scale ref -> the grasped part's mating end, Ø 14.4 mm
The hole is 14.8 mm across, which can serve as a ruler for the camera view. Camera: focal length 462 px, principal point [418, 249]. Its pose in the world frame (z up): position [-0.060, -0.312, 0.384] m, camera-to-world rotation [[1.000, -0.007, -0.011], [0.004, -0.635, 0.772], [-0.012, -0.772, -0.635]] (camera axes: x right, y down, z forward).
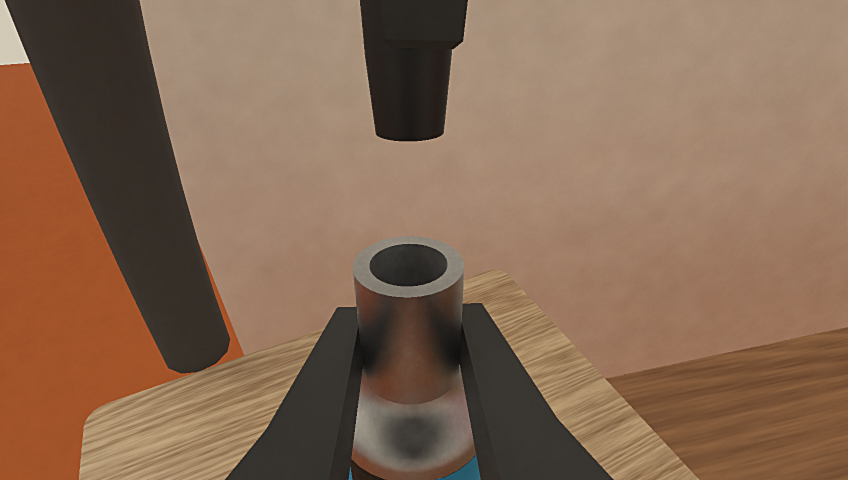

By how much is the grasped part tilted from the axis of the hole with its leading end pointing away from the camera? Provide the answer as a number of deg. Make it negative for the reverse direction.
-2
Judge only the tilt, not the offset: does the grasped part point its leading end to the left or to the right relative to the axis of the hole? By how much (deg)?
0°
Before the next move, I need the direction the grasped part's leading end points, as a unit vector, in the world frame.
[0.00, -0.18, -0.98]
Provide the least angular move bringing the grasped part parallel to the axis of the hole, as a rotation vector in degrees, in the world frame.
[2, 0, 0]
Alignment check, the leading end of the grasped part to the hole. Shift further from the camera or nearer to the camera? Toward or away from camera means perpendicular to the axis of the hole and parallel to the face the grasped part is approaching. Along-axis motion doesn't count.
nearer
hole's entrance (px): [408, 263]
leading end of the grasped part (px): [409, 132]
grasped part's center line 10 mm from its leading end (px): [408, 73]
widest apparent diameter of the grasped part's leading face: 68 px
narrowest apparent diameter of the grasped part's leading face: 18 px
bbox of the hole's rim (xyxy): [369, 243, 447, 286]
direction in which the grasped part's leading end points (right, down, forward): [0.01, 0.88, 0.48]
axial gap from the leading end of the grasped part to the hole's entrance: 22.4 mm
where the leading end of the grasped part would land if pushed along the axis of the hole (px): [412, 239]
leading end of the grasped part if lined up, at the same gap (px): [405, 148]
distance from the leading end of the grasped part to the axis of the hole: 9.0 mm
